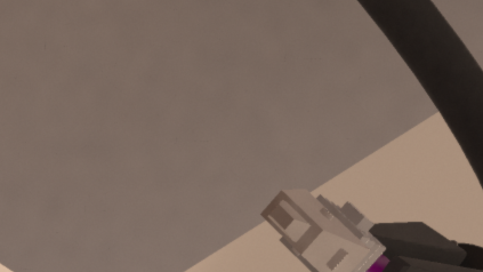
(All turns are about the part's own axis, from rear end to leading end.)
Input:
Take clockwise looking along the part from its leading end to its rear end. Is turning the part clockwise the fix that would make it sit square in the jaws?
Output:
no
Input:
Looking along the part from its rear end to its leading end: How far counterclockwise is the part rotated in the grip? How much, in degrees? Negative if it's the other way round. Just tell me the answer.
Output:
8
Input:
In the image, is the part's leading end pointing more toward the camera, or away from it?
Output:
toward
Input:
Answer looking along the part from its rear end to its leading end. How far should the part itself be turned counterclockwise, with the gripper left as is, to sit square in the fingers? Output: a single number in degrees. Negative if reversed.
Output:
-8
